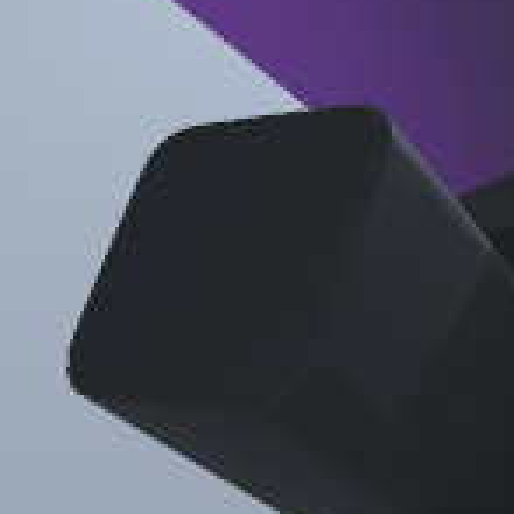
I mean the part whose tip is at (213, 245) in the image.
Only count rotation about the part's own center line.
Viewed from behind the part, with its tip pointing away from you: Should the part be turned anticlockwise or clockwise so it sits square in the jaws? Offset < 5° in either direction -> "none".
clockwise

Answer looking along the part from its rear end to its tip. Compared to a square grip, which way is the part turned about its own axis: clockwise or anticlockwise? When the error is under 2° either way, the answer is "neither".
anticlockwise

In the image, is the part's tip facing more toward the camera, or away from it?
toward

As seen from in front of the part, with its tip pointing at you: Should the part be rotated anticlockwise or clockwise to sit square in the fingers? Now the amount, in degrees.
19° anticlockwise

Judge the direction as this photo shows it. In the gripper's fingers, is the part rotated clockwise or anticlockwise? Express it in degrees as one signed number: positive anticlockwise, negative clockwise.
-19
